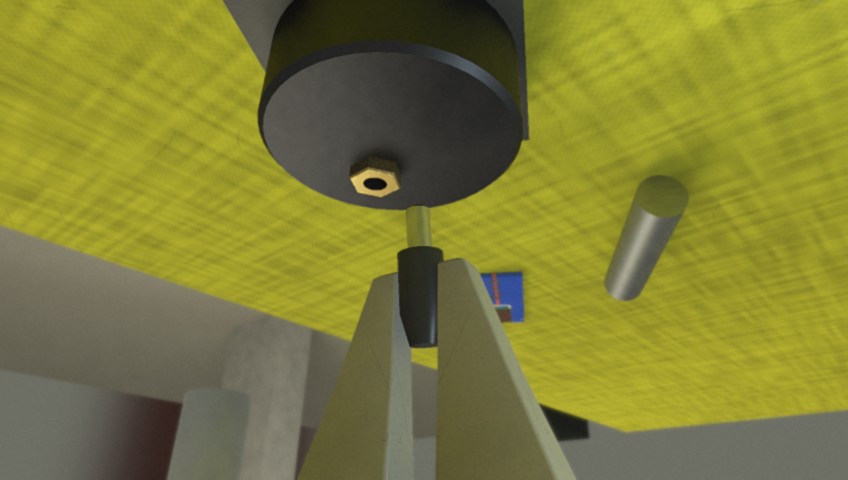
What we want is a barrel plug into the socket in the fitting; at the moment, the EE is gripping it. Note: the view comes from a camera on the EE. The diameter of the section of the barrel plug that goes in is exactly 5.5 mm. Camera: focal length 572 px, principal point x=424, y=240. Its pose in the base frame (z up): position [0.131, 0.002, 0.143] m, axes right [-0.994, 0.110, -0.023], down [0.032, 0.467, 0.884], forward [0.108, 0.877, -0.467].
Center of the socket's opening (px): x=375, y=183
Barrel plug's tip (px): x=417, y=207
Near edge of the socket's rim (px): x=375, y=177
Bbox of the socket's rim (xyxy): [363, 177, 387, 190]
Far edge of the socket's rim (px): x=375, y=190
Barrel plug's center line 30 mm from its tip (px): x=425, y=339
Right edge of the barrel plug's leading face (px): x=426, y=207
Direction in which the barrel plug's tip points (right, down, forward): [-0.06, -0.94, 0.33]
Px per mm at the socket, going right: 4.3
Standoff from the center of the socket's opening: 7 mm
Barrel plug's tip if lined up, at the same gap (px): x=373, y=210
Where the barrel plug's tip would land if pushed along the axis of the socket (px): x=418, y=180
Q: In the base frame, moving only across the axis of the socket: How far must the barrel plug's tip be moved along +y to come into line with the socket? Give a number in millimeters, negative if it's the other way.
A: 1
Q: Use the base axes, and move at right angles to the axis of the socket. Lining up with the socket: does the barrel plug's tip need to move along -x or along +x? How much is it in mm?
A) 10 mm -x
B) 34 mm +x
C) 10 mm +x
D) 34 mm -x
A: C
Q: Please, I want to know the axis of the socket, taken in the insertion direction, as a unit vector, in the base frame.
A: [0.00, 0.00, -1.00]
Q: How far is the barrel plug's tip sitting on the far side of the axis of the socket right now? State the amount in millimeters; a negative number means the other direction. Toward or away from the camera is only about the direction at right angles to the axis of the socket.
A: -3
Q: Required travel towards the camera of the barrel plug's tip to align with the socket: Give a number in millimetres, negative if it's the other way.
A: -3
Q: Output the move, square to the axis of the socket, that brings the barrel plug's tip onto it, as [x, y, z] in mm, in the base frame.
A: [10.4, 0.8, 0.0]
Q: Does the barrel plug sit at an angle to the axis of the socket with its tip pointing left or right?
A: Left
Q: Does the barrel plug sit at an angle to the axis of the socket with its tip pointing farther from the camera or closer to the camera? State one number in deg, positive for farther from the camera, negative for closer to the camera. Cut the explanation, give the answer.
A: -8
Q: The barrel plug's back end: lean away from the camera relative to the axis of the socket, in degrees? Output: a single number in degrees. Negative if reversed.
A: 8
